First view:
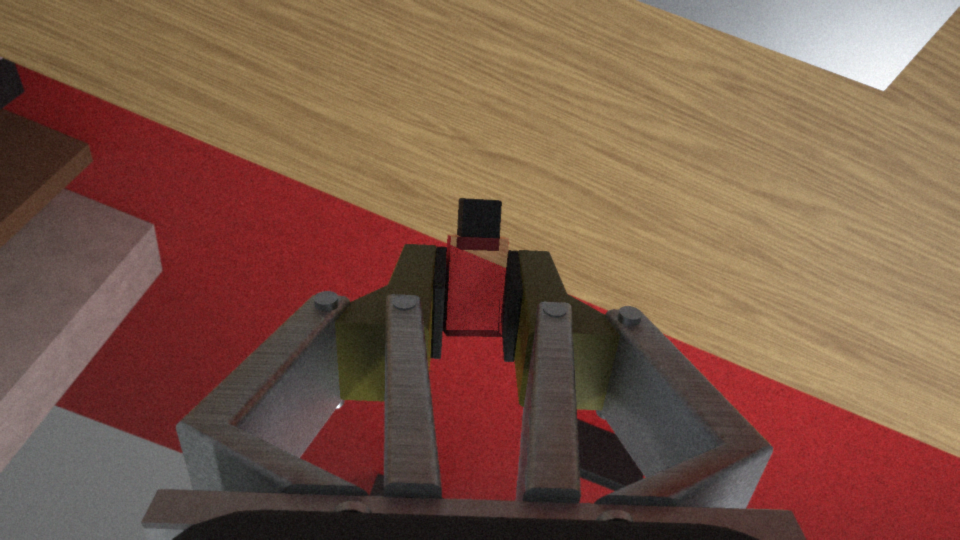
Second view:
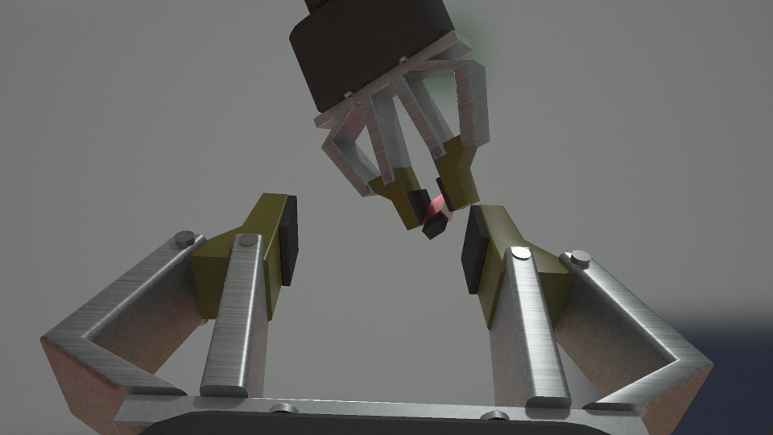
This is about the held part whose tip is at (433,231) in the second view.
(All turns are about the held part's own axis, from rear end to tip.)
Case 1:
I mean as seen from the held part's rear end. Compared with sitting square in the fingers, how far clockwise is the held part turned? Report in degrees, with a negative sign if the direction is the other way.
10
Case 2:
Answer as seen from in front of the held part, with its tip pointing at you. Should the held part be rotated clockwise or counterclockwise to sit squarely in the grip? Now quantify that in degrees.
Clockwise, 10 deg
